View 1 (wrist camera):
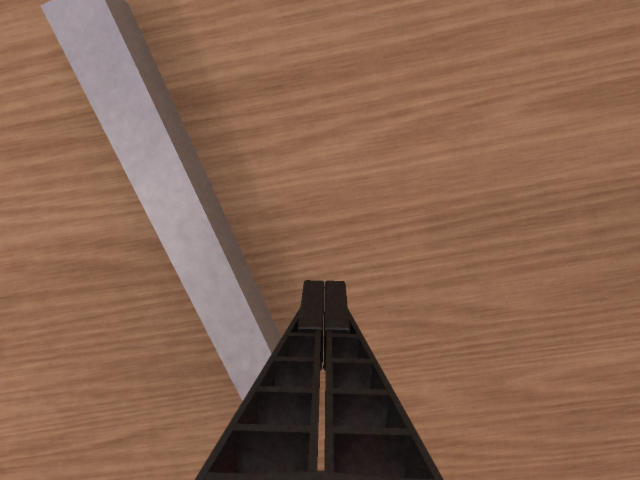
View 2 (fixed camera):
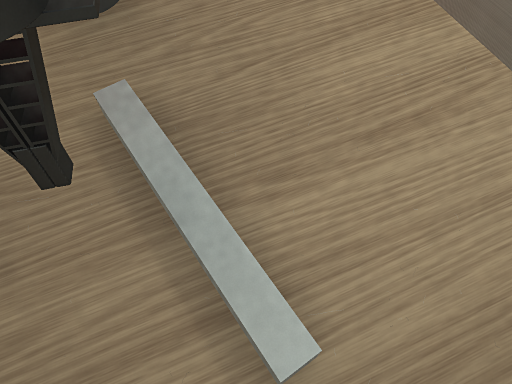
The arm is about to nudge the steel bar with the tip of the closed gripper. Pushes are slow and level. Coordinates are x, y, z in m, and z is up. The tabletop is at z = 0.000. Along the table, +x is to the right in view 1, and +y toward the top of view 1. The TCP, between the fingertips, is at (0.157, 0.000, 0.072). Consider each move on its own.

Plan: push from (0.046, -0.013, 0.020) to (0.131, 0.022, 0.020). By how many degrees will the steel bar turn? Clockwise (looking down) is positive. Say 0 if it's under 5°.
-25

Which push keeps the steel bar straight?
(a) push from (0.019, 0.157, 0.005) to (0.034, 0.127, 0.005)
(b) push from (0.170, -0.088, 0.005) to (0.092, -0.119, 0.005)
(a)

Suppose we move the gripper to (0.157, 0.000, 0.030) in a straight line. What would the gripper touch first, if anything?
Nothing

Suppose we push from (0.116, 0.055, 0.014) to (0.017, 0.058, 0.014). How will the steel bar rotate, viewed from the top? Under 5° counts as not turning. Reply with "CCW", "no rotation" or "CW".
CCW

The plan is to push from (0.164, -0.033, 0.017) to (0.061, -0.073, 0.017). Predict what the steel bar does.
It slides, and turns clockwise by about 30° (seen from above).

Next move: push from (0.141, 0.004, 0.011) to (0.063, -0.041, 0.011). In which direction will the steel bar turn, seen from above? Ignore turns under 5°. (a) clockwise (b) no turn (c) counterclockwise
a

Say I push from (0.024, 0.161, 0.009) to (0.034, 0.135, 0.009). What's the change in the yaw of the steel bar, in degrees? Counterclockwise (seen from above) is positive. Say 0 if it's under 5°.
0

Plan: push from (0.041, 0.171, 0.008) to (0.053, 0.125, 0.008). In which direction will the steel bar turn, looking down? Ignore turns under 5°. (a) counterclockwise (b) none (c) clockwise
b
